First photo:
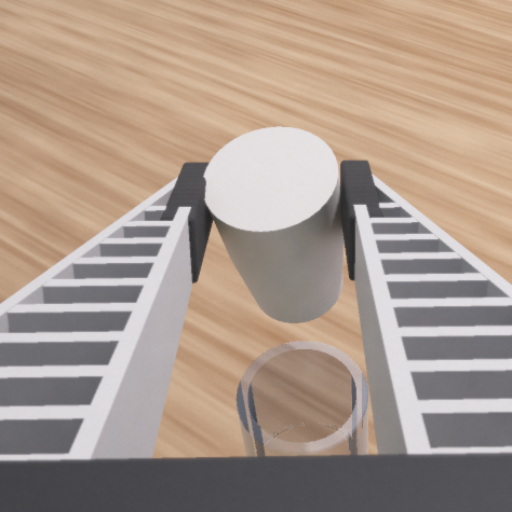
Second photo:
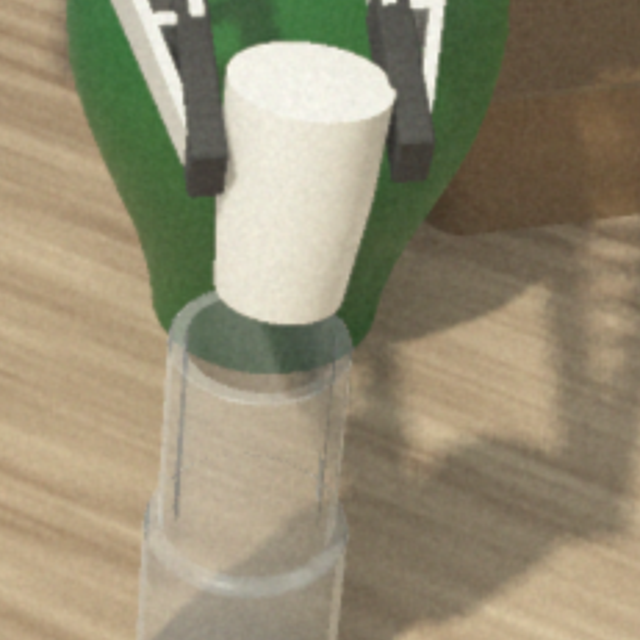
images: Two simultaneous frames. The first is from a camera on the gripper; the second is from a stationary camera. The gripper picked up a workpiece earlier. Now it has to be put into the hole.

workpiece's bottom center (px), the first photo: [297, 284]
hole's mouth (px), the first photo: [302, 393]
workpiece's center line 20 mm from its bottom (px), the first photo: [285, 235]
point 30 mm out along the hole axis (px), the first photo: [295, 318]
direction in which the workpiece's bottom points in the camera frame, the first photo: [0.13, 0.63, 0.77]
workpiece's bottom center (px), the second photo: [278, 289]
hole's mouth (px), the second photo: [260, 342]
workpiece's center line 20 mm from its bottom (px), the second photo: [294, 188]
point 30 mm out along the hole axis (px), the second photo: [271, 210]
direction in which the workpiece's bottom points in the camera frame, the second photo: [-0.15, 0.90, 0.41]
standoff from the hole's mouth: 24 mm
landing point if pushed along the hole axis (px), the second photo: [269, 397]
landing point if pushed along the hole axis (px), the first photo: [303, 345]

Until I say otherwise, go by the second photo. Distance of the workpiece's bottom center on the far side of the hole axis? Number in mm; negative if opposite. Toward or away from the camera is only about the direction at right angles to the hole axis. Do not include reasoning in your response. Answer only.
-15

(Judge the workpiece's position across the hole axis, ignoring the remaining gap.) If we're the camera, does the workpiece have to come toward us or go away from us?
away from us

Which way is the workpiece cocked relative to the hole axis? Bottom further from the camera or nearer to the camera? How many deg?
8° nearer

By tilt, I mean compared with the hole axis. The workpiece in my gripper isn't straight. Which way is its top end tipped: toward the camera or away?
Away from the camera.

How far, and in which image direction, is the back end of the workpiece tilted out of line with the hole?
4° to the right

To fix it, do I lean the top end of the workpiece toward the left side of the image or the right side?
Left side

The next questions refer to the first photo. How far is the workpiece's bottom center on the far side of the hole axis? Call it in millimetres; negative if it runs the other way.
15

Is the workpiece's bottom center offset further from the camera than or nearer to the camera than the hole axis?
further
